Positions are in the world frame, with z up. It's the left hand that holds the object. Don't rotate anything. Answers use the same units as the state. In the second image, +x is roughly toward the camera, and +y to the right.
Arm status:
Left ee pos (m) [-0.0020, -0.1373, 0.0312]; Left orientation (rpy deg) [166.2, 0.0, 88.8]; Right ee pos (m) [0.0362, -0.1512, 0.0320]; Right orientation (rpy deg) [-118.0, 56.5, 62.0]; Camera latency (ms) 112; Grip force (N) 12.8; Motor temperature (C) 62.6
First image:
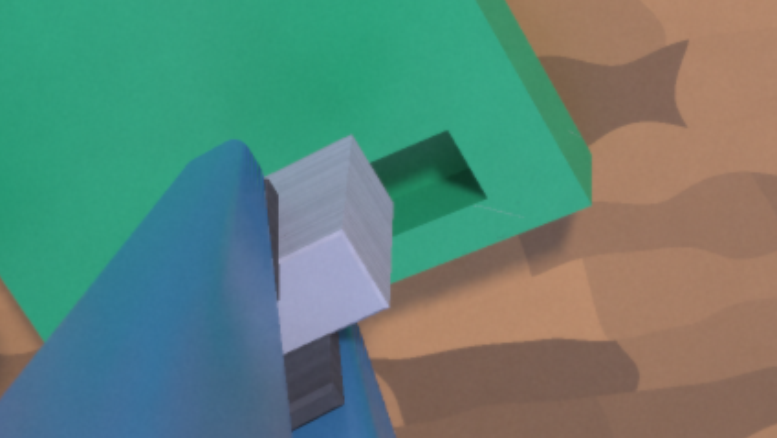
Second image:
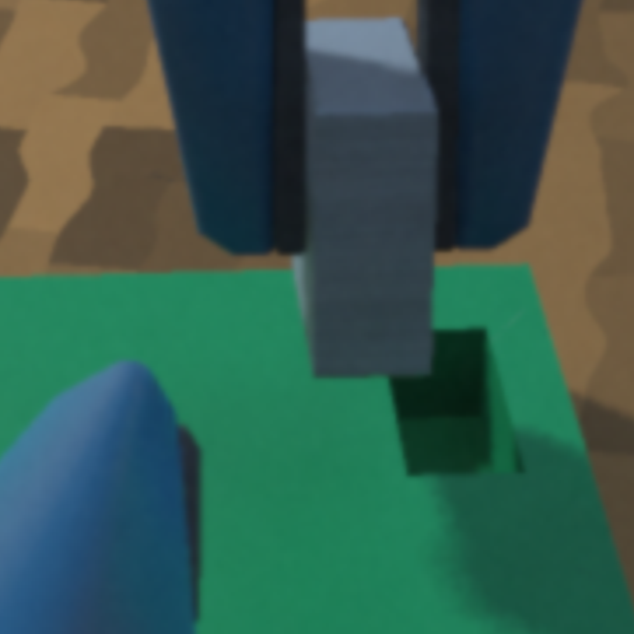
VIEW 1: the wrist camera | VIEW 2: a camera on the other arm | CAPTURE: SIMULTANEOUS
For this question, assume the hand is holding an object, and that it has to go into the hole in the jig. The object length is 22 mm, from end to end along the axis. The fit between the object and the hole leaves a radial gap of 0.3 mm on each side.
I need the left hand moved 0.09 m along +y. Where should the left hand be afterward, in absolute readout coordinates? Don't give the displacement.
[-0.0020, -0.0473, 0.0312]
